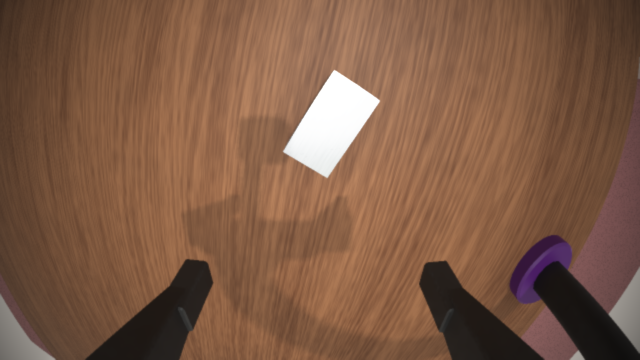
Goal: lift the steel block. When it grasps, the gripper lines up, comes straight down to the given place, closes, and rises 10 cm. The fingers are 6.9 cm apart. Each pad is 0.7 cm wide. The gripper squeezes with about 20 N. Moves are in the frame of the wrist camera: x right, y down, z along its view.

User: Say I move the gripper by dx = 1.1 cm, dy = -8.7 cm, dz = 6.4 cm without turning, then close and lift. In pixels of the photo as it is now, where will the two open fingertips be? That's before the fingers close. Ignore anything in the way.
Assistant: (275, 79) and (396, 82)

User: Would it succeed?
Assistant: No

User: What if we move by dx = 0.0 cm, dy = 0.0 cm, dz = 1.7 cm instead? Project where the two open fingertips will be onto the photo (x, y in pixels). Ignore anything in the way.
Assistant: (227, 258) and (406, 259)

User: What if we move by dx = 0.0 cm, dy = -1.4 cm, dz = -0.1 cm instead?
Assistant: (206, 230) and (425, 232)

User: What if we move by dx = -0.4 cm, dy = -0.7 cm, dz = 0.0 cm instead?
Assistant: (198, 252) and (410, 255)

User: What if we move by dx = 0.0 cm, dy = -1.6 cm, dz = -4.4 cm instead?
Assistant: (115, 259) and (511, 263)
